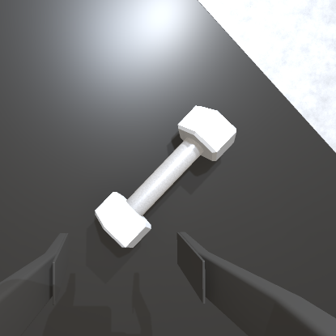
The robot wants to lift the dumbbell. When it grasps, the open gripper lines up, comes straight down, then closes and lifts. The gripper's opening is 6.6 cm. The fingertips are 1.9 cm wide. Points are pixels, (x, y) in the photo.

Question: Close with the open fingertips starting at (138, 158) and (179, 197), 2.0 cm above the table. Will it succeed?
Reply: Yes.
